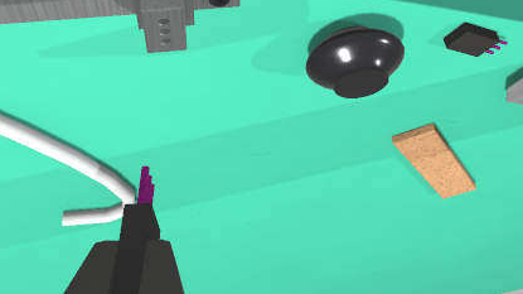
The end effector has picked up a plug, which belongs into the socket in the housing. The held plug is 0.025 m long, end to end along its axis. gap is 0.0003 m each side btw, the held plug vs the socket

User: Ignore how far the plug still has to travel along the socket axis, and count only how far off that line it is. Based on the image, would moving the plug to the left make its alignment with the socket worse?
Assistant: Yes
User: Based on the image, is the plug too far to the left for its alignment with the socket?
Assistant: Yes
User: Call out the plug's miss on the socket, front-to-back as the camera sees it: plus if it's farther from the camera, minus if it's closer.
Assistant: +3 mm
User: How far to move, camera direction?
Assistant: 3 mm toward the camera.
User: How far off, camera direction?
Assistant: 3 mm too far from the camera.
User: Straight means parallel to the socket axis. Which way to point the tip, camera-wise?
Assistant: Toward the camera.
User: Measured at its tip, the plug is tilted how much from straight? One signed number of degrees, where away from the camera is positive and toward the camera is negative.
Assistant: +2°
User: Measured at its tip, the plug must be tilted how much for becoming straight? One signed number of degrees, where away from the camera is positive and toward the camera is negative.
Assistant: -2°
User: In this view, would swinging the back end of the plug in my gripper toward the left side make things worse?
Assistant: Yes
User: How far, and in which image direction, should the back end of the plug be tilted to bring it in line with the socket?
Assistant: 7° to the right
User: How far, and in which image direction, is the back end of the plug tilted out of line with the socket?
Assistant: 7° to the left
